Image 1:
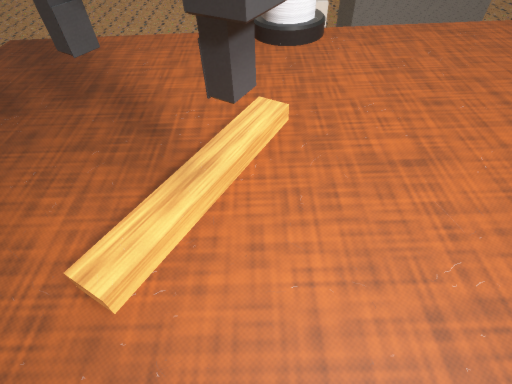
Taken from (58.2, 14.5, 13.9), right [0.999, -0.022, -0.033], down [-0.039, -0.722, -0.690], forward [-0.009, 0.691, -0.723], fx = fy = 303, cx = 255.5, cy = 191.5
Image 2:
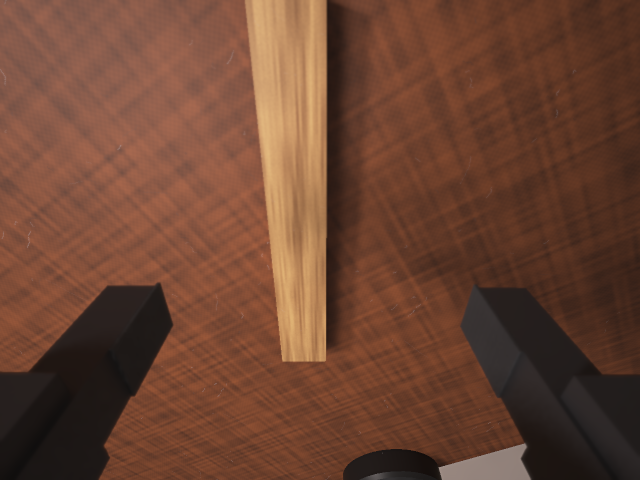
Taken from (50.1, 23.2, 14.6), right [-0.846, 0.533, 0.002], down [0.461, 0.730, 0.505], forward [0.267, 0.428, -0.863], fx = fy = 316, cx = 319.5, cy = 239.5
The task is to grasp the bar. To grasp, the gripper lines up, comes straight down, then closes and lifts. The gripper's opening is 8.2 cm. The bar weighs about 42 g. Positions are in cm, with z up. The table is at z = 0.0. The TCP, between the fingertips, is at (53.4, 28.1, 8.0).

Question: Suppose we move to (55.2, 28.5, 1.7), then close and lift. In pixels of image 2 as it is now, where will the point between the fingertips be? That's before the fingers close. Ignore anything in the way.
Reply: (289, 233)

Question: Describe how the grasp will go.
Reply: The fingers miss it, and close on air.

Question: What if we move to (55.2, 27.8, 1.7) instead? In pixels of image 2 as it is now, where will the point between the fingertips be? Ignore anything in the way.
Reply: (279, 223)

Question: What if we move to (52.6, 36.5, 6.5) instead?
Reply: (439, 400)

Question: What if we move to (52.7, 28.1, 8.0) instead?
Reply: (337, 295)

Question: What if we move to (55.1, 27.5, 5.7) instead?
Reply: (264, 268)

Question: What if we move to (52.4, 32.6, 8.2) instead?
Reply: (418, 386)

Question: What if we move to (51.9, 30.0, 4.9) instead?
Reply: (377, 263)

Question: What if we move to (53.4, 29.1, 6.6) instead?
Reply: (332, 293)
